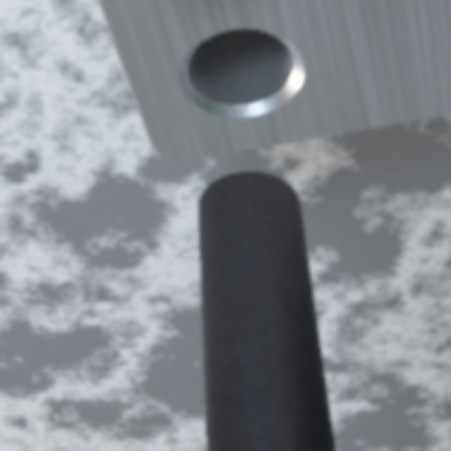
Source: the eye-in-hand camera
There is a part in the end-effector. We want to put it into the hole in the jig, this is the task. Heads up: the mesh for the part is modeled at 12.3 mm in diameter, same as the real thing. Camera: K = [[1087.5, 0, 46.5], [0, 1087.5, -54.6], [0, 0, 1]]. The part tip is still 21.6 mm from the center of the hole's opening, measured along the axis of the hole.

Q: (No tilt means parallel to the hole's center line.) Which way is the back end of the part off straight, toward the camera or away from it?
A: Toward the camera, by 4.6°.
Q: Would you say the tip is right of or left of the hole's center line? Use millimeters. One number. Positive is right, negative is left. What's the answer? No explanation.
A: -1
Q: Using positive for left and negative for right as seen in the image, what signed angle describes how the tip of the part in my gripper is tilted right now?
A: -2.1°
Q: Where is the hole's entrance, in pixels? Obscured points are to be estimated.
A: (241, 74)
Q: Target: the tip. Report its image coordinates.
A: (248, 199)
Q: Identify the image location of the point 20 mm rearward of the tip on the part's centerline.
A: (260, 337)
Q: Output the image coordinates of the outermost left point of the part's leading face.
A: (209, 202)
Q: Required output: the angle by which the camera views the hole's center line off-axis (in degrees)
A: 44.5
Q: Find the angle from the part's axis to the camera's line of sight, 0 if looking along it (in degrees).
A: 46.3
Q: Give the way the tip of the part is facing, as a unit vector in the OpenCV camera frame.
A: [0.09, -0.55, 0.83]
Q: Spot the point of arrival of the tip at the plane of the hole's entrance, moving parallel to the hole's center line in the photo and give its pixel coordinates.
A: (230, 74)
